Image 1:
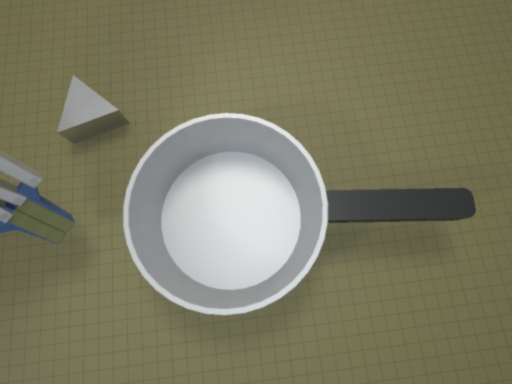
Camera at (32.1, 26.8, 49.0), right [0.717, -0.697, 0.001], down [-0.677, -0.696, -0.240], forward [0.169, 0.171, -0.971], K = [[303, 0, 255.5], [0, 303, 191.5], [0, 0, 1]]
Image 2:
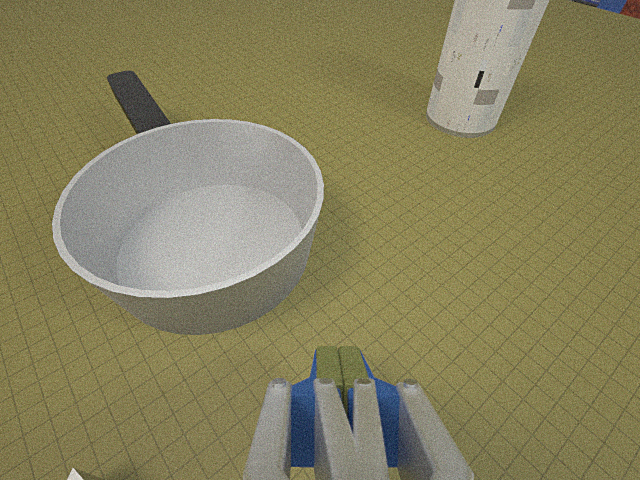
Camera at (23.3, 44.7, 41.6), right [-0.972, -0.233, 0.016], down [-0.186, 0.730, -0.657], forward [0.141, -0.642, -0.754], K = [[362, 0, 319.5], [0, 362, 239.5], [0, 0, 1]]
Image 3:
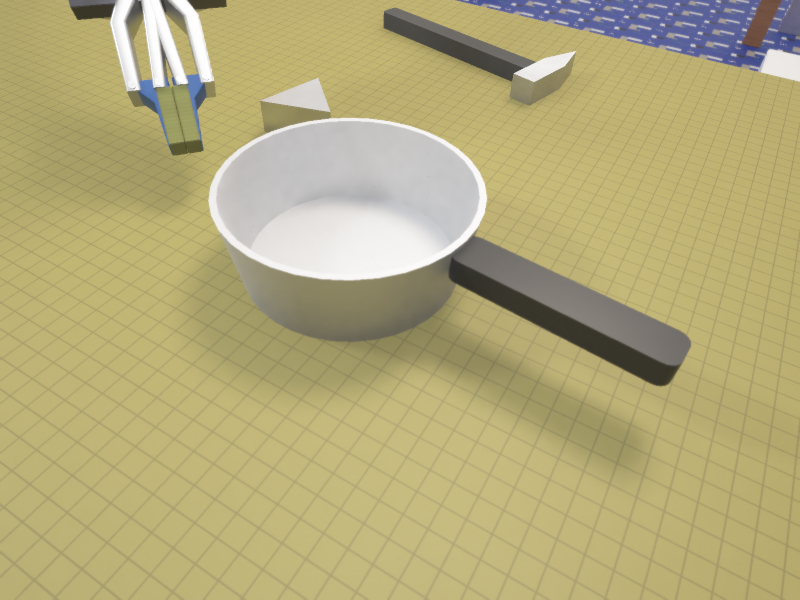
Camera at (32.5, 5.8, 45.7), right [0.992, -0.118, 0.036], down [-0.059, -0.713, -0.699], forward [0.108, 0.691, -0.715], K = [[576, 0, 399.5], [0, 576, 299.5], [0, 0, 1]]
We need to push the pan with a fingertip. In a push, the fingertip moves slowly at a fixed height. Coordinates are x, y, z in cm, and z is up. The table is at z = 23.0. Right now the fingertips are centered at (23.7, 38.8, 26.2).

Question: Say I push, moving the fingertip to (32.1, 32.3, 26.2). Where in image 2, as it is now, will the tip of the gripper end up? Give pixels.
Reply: (218, 230)

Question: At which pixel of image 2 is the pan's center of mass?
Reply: (204, 221)

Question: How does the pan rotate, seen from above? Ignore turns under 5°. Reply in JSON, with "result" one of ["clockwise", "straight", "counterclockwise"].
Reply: {"result": "straight"}

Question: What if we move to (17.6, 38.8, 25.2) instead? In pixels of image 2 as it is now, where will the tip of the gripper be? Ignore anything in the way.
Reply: (476, 419)

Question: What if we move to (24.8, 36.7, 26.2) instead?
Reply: (323, 325)

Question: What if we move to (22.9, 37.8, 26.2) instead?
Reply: (359, 358)

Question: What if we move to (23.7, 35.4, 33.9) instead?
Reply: (371, 185)
